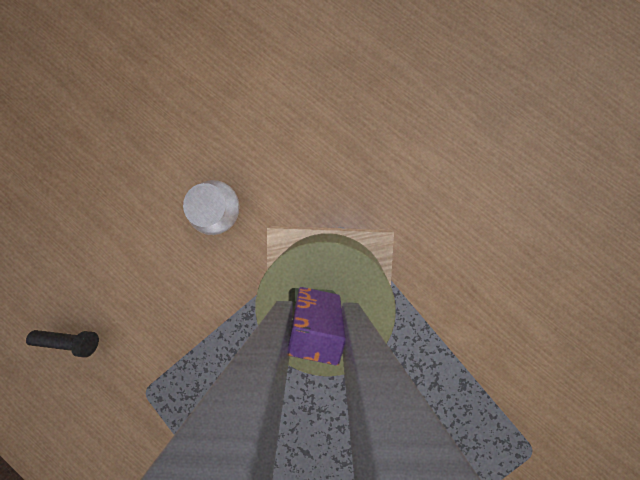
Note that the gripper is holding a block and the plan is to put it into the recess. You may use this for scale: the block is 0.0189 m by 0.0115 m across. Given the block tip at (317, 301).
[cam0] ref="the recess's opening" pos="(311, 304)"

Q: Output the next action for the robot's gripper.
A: Tilt the block's tail end 6° to the left and 5° toward the viewer, pivoting on its leading end. Turn it 11° anticlockwise, as seen from its tail end. Shift the block 2.0 mm to the left and 2.6 mm away from the viewer. Then guide it straight in.
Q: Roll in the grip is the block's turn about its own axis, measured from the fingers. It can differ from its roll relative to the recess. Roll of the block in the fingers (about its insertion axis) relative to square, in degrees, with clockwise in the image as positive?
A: 11°
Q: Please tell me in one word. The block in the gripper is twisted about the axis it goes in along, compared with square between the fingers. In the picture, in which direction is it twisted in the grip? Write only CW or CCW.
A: CW
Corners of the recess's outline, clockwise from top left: (288, 287), (336, 290), (335, 321), (288, 318)
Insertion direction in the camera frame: [0.09, -0.15, 0.98]
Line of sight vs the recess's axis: 21°
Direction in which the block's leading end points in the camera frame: [0.02, -0.25, 0.97]
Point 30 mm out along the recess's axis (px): (303, 332)
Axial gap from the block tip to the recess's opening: 1.4 mm
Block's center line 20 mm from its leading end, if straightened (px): (313, 318)
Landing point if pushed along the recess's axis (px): (317, 300)
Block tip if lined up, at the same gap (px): (311, 305)
